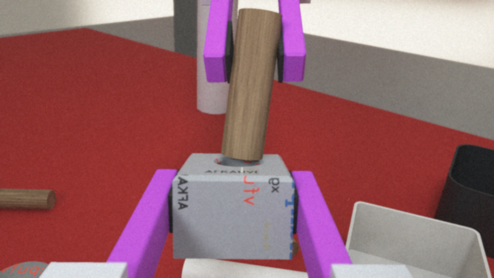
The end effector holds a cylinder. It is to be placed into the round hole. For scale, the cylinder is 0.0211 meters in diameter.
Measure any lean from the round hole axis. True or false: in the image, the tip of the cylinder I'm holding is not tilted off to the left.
False
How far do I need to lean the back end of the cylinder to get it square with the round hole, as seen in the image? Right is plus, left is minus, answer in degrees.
-6°
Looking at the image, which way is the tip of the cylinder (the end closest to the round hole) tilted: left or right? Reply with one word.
left
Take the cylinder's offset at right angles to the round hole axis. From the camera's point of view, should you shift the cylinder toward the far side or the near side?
The near side
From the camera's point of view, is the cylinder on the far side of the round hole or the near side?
The far side
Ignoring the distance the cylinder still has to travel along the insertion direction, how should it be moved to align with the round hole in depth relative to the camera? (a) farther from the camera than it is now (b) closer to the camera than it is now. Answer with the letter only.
b
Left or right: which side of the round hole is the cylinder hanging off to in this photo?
right
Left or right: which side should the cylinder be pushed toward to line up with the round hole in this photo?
left
